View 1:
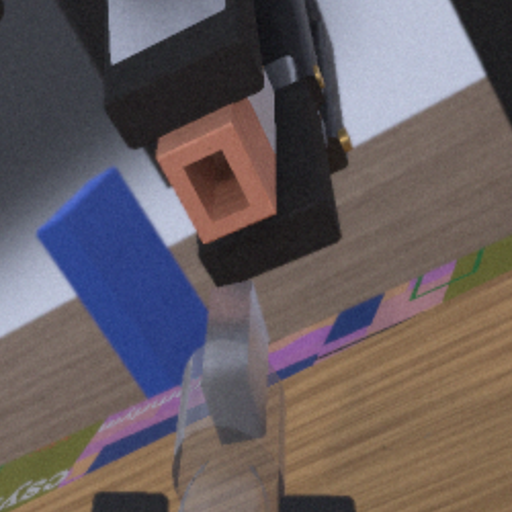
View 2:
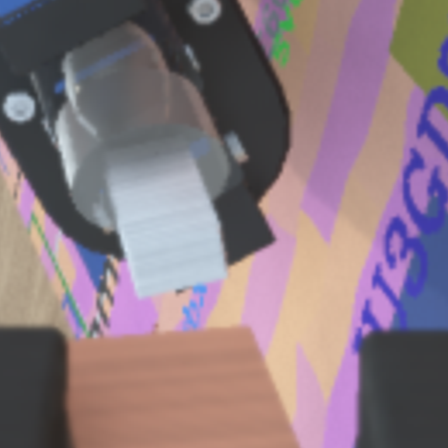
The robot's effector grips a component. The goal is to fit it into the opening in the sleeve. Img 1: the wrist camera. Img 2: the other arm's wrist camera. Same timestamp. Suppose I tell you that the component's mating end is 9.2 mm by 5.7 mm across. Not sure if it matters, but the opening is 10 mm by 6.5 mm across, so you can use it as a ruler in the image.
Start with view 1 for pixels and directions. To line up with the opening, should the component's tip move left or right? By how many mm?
left, 4.2 mm
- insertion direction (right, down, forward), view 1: [0.04, -0.67, 0.74]

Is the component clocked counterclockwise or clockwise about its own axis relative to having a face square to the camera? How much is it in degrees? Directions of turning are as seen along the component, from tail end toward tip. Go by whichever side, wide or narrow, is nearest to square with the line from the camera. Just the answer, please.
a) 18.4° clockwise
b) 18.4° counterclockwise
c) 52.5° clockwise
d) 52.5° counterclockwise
b

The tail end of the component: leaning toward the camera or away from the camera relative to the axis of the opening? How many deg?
away, 0.7°

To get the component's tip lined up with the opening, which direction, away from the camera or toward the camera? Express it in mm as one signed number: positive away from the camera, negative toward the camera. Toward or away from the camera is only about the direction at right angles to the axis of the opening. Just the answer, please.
-5.1

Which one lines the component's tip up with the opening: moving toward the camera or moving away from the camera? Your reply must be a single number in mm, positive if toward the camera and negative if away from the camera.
5.1

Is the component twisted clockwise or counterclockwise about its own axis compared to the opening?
clockwise

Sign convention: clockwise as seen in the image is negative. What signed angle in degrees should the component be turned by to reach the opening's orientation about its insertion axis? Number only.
10.1
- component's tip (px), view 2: [179, 264]
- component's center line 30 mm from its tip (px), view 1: [231, 449]
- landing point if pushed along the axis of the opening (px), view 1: [243, 219]

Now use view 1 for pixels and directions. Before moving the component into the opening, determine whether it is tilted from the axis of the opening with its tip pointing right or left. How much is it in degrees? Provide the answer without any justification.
right, 1.2°

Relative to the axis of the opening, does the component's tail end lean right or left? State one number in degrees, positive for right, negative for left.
-1.2
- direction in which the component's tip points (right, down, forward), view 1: [0.06, -0.68, 0.73]
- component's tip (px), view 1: [240, 311]
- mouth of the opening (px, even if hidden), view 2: [152, 397]
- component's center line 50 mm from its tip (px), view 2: [116, 77]

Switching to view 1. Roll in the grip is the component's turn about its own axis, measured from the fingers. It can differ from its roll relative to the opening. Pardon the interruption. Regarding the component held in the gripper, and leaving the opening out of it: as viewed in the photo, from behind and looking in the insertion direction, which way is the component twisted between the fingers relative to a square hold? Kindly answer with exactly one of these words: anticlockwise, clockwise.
anticlockwise

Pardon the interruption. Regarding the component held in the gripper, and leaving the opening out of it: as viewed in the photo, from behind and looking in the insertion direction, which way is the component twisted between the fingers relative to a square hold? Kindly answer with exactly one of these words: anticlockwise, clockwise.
anticlockwise
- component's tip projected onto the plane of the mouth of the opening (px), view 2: [230, 405]
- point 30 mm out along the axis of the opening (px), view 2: [108, 240]
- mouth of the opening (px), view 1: [216, 187]
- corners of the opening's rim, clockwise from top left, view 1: [182, 167], [221, 149], [250, 206], [212, 222]
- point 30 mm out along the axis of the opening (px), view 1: [210, 291]
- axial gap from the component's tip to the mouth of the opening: 26.4 mm

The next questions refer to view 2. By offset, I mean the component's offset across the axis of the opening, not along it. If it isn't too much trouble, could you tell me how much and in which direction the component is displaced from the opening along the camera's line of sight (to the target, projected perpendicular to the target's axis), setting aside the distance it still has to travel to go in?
3.0 mm away from the camera

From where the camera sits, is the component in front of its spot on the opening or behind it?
behind
